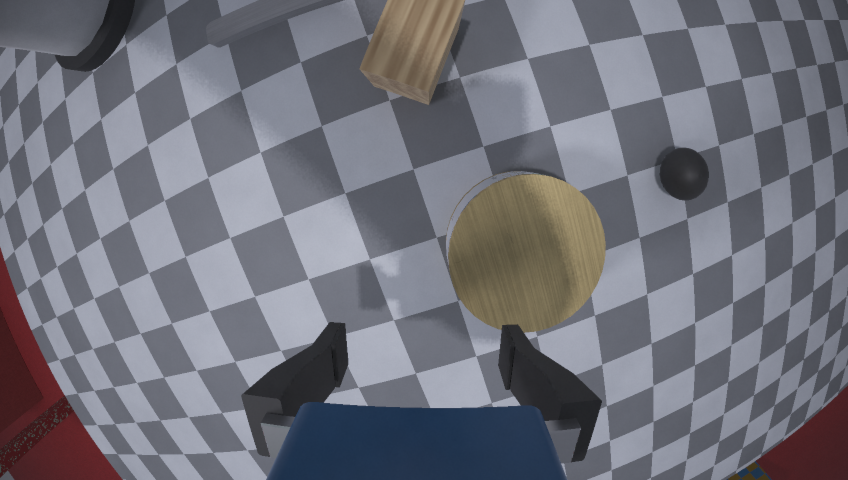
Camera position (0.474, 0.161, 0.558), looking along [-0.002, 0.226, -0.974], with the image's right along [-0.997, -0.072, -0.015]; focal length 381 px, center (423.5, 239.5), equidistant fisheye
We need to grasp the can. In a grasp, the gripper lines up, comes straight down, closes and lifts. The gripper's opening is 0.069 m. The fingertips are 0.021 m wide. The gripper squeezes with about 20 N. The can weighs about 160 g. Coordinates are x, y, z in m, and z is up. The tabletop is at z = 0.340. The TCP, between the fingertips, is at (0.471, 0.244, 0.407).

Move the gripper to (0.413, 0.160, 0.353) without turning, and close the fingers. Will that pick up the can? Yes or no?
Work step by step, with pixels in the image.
Open fingertips: (478, 160) and (596, 166)
Their height above the table: 0.013 m
Way in: clear.
The fingers overlap it by 0.022 m from their tips.
They only catch its edge, so the first finger pushes it aside.
Answer: No

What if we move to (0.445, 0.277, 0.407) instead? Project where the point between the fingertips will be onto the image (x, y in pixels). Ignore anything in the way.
(471, 406)

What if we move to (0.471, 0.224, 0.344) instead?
(427, 262)

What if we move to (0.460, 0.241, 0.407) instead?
(448, 340)

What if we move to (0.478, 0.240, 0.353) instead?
(413, 293)

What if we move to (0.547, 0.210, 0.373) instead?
(284, 241)
